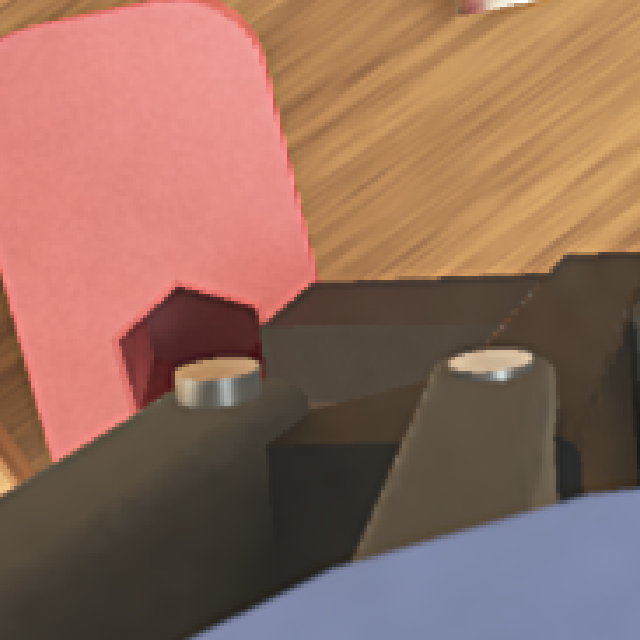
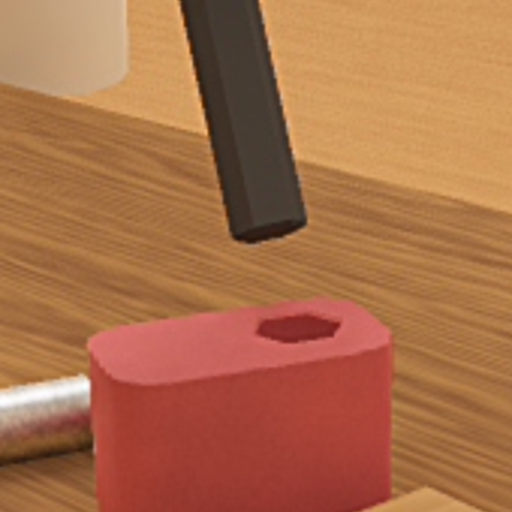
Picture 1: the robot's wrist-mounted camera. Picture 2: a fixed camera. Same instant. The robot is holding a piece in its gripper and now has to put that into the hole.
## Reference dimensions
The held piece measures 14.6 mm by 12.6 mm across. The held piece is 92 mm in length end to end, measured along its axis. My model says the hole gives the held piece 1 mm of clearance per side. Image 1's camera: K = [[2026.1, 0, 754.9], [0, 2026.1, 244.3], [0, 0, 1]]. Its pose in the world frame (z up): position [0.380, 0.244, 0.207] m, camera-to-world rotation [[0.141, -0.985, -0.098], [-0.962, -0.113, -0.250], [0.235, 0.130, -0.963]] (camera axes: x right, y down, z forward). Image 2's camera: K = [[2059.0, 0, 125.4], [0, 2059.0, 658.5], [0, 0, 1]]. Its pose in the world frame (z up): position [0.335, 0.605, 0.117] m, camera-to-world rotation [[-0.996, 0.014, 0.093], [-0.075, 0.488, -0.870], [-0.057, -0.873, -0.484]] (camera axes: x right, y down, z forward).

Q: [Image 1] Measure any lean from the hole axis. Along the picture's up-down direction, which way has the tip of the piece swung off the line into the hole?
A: Downward

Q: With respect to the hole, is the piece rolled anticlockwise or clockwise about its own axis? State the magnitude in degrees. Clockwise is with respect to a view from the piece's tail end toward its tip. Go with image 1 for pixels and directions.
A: Clockwise, 9 degrees

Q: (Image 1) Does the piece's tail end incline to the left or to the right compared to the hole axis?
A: Right

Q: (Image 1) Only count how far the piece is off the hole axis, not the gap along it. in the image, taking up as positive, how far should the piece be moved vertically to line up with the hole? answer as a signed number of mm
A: -3 mm

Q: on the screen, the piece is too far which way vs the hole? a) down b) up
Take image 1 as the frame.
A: b
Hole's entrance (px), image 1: (197, 362)
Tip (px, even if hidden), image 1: (315, 353)
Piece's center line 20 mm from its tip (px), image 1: (422, 354)
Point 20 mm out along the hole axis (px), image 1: (191, 400)
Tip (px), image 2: (270, 234)
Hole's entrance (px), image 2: (296, 326)
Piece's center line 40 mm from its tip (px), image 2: (223, 22)
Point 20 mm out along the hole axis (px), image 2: (295, 219)
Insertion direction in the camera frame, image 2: [0.06, 0.87, 0.48]
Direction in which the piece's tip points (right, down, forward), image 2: [0.22, 0.98, 0.01]
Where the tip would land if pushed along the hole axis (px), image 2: (272, 305)
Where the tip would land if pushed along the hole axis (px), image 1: (312, 330)

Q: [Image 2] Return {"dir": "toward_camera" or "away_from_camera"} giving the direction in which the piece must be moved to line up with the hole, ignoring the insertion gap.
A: {"dir": "toward_camera"}
